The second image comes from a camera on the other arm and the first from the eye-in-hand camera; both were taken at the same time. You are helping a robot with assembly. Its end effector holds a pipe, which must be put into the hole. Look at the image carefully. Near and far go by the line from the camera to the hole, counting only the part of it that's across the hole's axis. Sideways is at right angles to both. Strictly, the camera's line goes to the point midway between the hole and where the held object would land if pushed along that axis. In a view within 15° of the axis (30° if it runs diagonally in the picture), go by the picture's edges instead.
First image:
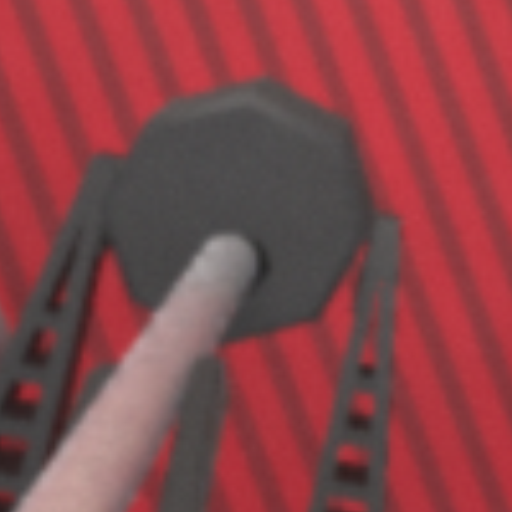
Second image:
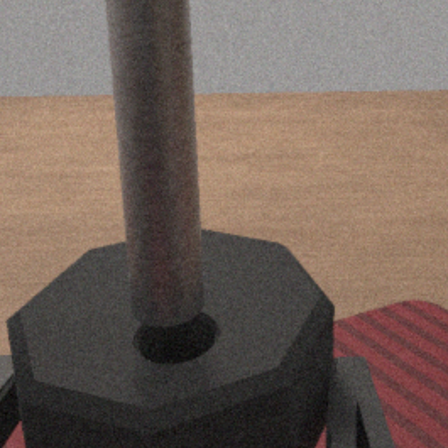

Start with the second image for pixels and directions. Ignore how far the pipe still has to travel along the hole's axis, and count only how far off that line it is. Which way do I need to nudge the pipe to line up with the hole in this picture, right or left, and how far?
Right, 0.7 mm
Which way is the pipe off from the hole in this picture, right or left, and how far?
Left, 0.7 mm
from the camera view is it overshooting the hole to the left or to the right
to the left
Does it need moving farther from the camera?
No.
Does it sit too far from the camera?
Yes.
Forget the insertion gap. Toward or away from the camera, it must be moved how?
Toward the camera
